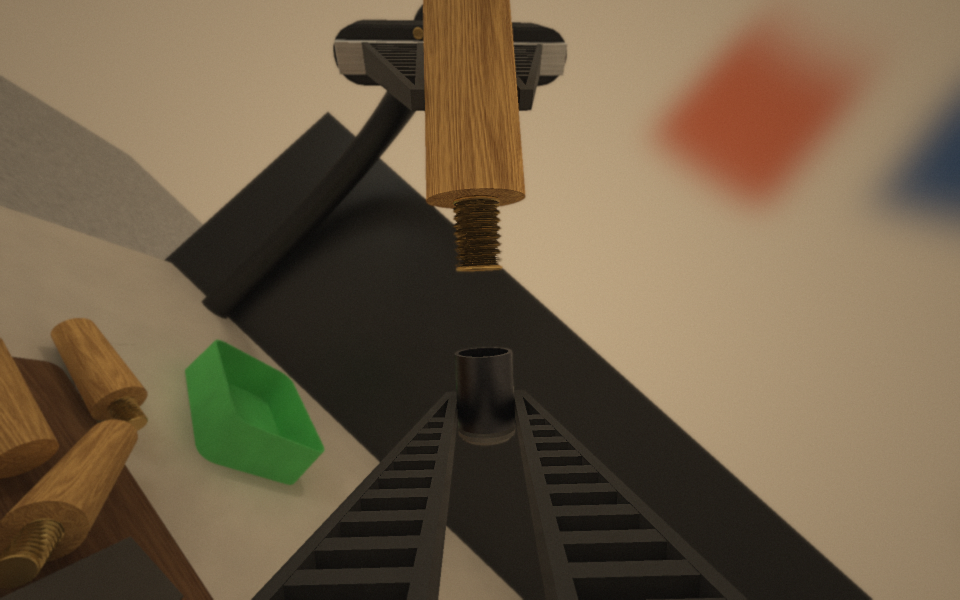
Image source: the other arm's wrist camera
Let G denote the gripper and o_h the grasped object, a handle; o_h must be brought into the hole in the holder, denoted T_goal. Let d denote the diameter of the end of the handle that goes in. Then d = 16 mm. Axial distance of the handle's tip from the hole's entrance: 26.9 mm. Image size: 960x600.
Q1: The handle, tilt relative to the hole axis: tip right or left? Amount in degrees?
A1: 0 degrees
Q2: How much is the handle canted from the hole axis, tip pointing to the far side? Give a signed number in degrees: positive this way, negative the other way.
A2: 0
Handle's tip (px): (479, 270)
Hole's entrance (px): (483, 351)
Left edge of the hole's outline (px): (458, 353)
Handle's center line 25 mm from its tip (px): (475, 193)
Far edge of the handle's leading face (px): (479, 271)
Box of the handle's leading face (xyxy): [457, 269, 501, 271]
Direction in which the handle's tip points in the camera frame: [0.05, 1.00, 0.05]
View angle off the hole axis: 80 degrees
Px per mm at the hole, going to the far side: 0.5
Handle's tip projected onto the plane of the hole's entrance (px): (483, 351)
